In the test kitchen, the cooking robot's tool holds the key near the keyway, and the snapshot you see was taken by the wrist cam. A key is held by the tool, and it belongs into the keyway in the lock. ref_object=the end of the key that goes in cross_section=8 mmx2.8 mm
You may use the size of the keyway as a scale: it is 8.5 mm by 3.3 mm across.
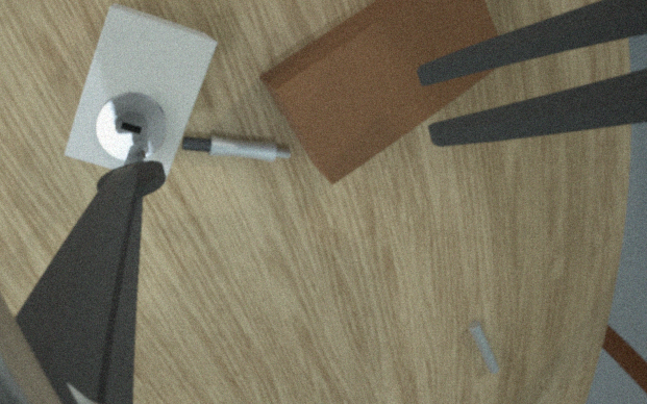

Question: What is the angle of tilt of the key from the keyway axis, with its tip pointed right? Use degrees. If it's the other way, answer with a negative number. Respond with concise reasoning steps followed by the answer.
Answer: Tip at (140, 144)
20 mm back along its center line: (136, 162)
If it were straight, that would be at (141, 161)
The difference has a component of 5.6 px left
At about 2.65 px/mm, that's 5.6 / 2.65 = 2.1 mm
Its rear end leans asin(2.1 / 20) = 6° that way, so its tip points right
So: 6
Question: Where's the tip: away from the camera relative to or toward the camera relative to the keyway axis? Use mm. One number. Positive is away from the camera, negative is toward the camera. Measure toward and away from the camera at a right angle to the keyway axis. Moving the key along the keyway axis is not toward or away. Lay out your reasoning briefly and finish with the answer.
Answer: Tip at (140, 144), keyway at (131, 128)
Gap along the axis ≈ 2.1 mm
Pushed straight in, it lands at (140, 142)
Its miss has a component of 15.1 px away from the camera
Scale that way ≈ 2.28 px/mm
Offset = 15.1 / 2.28 = 6.6 mm
So: 6.6
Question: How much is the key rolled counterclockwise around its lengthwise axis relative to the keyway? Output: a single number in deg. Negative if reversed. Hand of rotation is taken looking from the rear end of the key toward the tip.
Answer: 33
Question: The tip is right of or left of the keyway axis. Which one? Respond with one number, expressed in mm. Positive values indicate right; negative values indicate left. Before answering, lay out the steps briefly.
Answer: Tip at (140, 144), keyway at (131, 128)
Gap along the axis ≈ 2.1 mm
Pushed straight in, it lands at (140, 142)
Its miss has a component of 9.1 px right
Scale that way ≈ 2.4 px/mm
Offset = 9.1 / 2.4 = 3.8 mm
So: 3.8
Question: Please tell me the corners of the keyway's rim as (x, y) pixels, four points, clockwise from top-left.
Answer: (122, 121), (142, 127), (139, 134), (120, 128)
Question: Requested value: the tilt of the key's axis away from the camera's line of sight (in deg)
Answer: 20
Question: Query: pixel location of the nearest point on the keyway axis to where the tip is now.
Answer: (131, 129)
